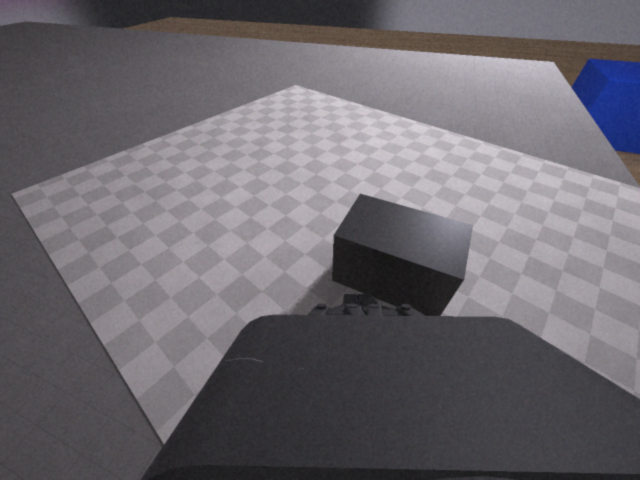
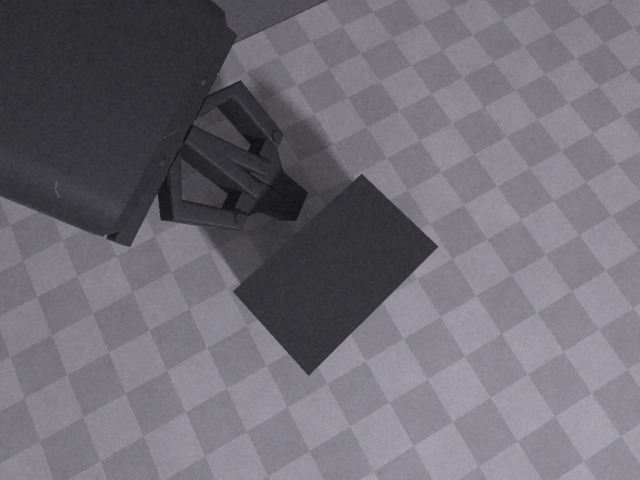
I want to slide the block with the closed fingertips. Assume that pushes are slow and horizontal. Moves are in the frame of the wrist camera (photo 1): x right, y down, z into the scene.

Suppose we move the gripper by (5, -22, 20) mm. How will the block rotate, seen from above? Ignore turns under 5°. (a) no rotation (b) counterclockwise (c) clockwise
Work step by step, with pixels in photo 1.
The push goes from (356, 306) to (360, 266).
In photo 1, it goes mostly up.
The center of mass is at (396, 255). Projected to the push's height, it's at (393, 264).
The push's line passes left of the center of mass.
Pushing up, left of the center of mass, turns it clockwise.
Answer: c

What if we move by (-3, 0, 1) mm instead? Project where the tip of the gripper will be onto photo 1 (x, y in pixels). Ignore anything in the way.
(352, 306)

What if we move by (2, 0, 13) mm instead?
(357, 300)
